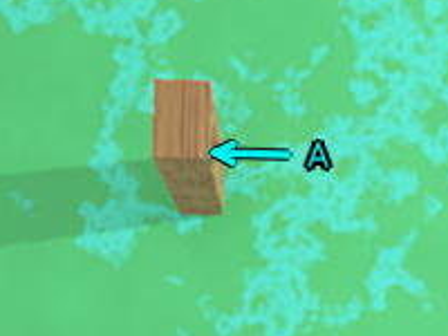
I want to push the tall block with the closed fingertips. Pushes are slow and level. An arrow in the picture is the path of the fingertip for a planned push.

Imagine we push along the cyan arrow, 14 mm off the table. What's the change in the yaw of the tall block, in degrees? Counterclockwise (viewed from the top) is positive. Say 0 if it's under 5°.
21
